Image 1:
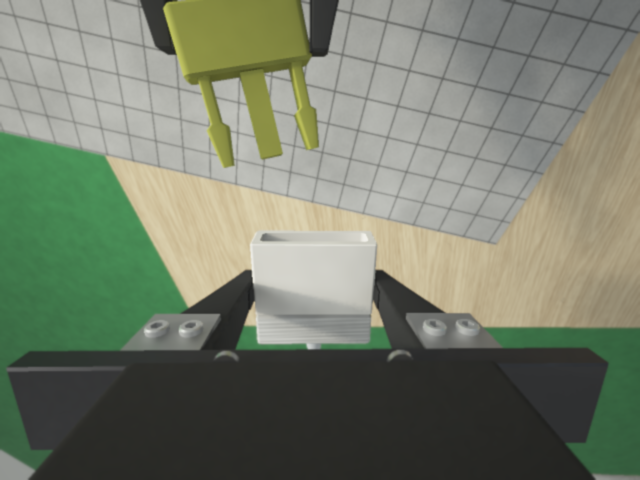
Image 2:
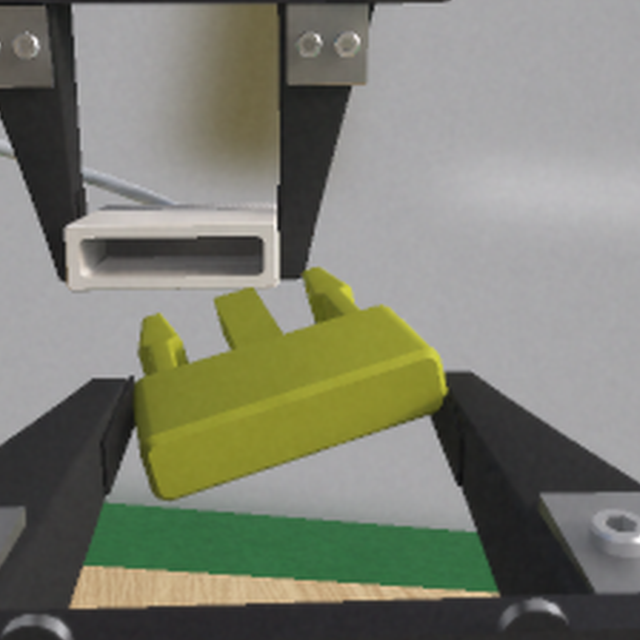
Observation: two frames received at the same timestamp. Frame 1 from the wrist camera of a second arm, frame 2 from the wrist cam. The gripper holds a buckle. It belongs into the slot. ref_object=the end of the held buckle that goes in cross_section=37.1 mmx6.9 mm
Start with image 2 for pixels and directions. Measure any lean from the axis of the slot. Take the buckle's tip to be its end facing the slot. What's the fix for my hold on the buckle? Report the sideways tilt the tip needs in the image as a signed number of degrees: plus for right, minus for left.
12.5°
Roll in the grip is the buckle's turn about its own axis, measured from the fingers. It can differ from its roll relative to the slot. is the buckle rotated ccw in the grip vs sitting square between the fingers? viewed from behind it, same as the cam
yes
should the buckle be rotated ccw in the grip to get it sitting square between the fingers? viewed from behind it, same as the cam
no
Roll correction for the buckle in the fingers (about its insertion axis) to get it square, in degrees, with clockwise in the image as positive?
12.4°
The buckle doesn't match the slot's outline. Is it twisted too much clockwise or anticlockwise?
anticlockwise
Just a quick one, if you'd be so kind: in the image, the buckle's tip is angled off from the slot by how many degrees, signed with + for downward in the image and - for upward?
-6.6°
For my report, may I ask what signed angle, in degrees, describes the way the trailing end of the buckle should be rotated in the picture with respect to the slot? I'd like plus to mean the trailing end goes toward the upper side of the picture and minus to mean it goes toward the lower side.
+6.6°
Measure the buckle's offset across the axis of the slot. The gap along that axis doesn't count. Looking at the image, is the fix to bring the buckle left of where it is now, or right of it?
The fix is to bring it left.
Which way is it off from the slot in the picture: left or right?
Right
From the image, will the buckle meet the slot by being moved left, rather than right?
Yes
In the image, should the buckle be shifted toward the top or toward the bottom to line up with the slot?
Toward the top
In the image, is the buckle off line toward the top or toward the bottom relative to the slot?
Toward the bottom
